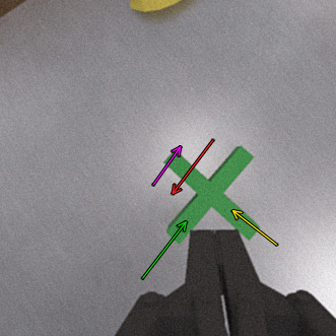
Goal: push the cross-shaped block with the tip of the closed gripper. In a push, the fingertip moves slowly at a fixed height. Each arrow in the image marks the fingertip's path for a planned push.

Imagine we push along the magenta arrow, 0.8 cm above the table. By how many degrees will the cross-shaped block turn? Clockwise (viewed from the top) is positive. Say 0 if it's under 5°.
26
